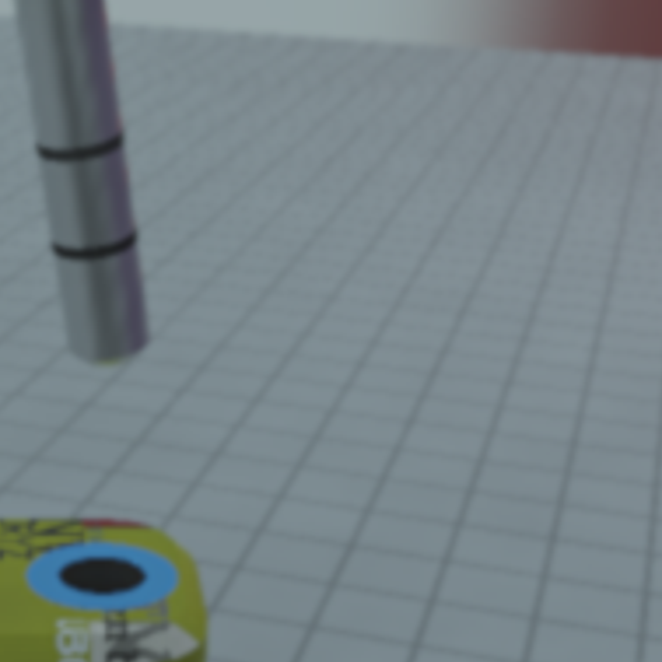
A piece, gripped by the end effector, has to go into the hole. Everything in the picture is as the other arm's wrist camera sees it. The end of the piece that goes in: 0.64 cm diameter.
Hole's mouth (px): (102, 575)
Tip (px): (111, 353)
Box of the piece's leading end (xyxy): [82, 340, 140, 366]
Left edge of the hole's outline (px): (58, 574)
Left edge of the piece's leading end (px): (82, 356)
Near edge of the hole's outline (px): (101, 595)
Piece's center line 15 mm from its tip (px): (83, 165)
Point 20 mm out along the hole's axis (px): (105, 338)
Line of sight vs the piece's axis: 65 degrees
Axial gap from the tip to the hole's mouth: 19.4 mm
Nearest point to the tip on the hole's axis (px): (105, 346)
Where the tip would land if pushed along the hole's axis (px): (107, 585)

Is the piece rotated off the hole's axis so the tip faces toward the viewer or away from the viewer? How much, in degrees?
7 degrees away

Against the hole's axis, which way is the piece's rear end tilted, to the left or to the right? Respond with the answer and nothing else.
Left

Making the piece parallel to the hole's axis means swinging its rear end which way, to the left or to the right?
Right

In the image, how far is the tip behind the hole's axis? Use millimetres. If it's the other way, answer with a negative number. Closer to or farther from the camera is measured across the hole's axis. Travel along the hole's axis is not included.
-1.7
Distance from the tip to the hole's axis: 1.7 mm
